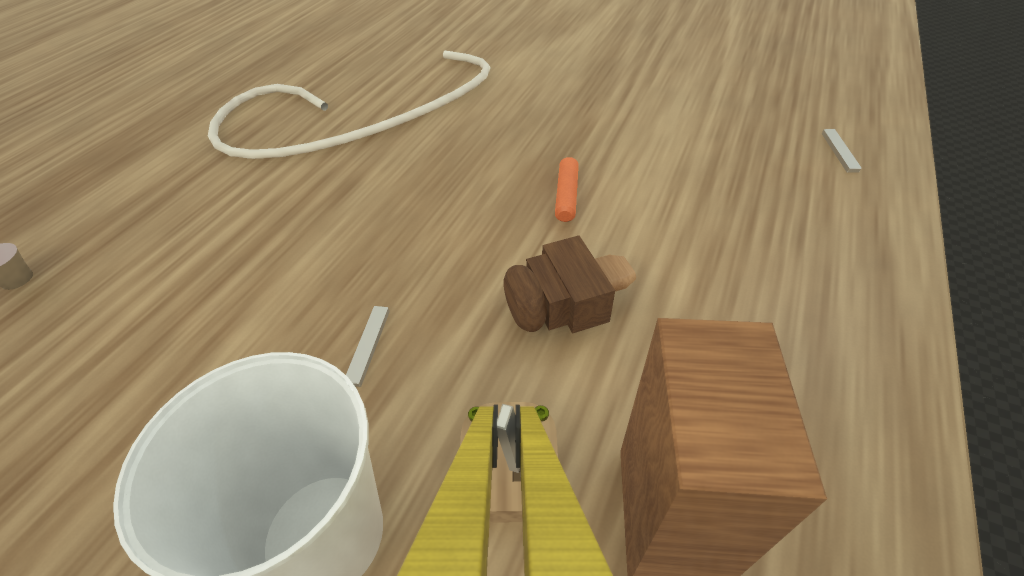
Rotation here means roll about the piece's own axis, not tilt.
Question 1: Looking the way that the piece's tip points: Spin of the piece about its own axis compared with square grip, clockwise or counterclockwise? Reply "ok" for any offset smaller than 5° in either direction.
clockwise
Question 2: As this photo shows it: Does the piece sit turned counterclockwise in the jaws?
no
